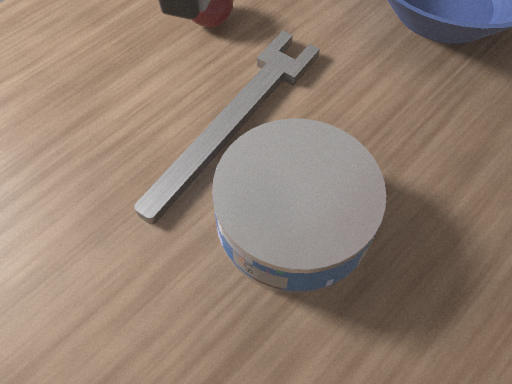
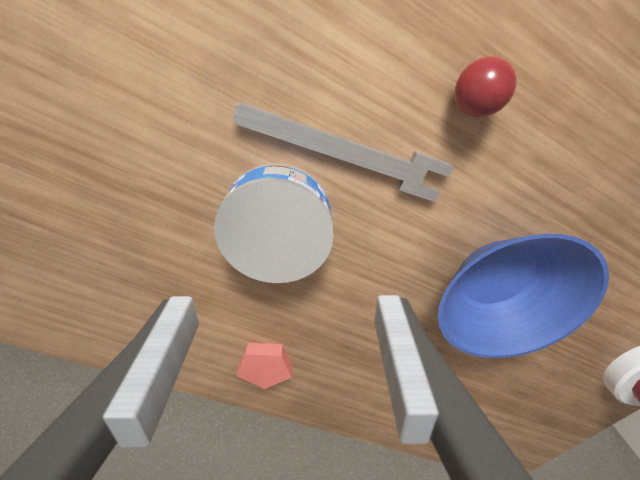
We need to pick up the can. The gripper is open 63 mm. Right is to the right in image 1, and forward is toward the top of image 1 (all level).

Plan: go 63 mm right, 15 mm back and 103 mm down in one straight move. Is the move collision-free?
Yes
